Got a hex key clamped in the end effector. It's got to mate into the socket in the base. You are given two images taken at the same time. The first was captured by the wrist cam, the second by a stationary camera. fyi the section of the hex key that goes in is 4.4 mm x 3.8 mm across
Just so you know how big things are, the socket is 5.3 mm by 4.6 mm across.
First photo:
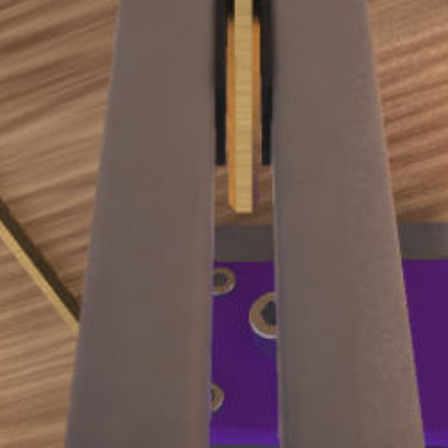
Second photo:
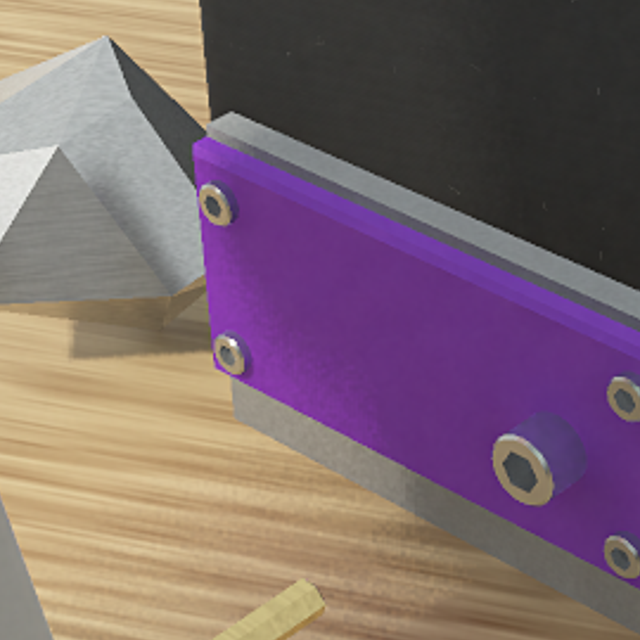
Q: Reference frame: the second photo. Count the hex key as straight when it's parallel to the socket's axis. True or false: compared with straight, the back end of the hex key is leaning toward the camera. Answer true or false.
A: false
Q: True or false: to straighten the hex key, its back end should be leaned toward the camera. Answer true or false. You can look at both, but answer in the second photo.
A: true
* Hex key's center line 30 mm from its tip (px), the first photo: (243,43)
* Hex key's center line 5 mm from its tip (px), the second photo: (277,620)
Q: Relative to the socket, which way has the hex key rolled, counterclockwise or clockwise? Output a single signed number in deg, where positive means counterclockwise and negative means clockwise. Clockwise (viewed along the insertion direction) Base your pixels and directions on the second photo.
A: 5
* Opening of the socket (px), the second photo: (520,472)
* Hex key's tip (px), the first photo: (243,203)
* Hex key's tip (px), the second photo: (314,595)
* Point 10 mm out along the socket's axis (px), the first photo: (268,277)
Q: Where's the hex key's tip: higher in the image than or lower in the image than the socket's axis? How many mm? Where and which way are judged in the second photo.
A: Higher, 1.7 mm
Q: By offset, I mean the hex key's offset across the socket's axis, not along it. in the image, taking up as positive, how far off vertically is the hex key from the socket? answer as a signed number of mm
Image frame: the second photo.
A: +1.7 mm
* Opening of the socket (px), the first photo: (276,313)
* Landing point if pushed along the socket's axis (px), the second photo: (523,450)
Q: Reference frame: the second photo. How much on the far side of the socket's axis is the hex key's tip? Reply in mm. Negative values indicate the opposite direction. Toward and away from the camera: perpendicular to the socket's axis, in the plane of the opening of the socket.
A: -2.8
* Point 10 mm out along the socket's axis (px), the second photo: (460,513)
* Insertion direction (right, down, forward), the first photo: [0.13, 0.76, 0.64]
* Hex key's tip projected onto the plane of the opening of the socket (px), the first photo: (271,330)
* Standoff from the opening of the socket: 33.1 mm
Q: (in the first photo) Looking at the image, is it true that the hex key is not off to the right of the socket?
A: Yes
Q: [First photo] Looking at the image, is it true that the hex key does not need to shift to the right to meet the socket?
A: No
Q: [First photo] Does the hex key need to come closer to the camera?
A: No.
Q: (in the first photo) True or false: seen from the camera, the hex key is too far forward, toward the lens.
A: True
